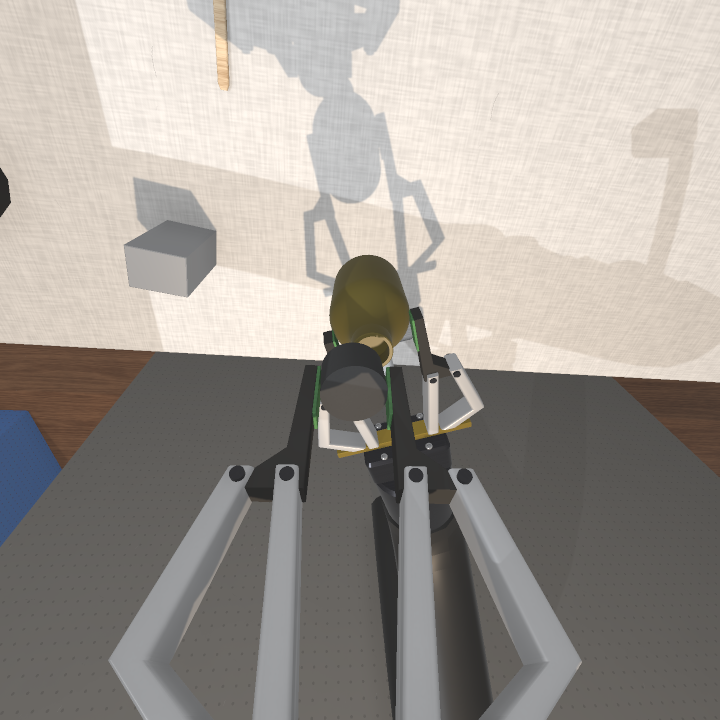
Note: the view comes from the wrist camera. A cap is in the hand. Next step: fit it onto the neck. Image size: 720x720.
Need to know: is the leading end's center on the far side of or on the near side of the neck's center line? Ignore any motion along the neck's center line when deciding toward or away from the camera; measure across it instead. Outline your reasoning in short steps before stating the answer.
Leading end at (352, 369), neck at (372, 352)
Gap along the axis ≈ 16.8 mm
Pushed straight on, it lands at (352, 350)
Its miss has a component of 2.6 px to the near side
Scale that way ≈ 1.85 px/mm
Offset = 2.6 / 1.85 = 1.4 mm
=> Near side
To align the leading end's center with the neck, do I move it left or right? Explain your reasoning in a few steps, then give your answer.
Leading end at (352, 369), neck at (372, 352)
Gap along the axis ≈ 16.8 mm
Pushed straight on, it lands at (352, 350)
Its miss has a component of 19.6 px left
Scale that way ≈ 2.13 px/mm
Offset = 19.6 / 2.13 = 9.2 mm
=> Right
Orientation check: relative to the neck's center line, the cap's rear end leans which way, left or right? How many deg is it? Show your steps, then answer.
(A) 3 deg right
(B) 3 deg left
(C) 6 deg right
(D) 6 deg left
Leading end at (352, 369)
10 mm back along its center line: (353, 382)
If it were straight, that would be at (351, 382)
The difference has a component of 1.5 px right
At about 2.48 px/mm, that's 1.5 / 2.48 = 0.6 mm
Its rear end leans asin(0.6 / 10) = 3° that way, so its leading end points left
=> A
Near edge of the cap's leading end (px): (350, 342)
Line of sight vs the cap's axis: 32 deg
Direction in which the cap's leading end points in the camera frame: [-0.07, -0.51, 0.86]
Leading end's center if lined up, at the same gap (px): (373, 371)
